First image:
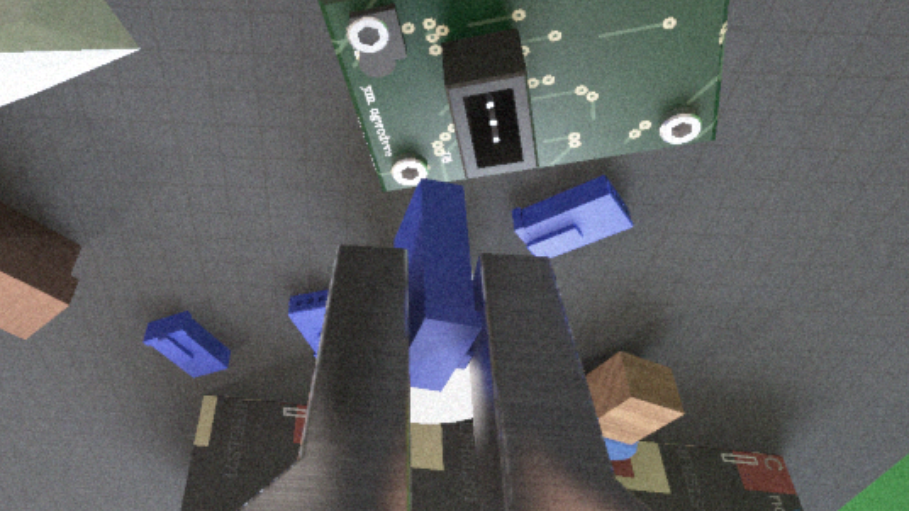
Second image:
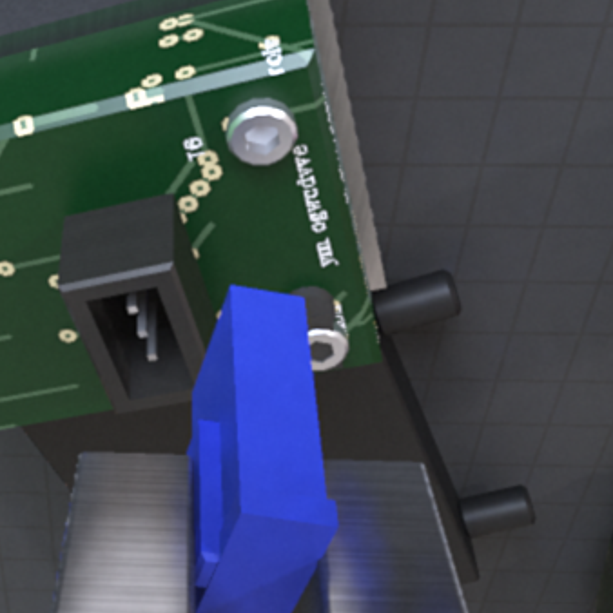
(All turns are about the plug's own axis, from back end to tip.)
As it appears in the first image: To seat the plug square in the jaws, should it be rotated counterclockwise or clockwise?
Counterclockwise
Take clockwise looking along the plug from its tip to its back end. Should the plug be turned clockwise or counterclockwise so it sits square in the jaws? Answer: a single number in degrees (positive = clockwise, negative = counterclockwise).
10.9
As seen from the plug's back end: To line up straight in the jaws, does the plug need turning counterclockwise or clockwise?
Counterclockwise
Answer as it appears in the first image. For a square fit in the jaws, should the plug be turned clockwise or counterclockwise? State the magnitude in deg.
10.9 deg counterclockwise
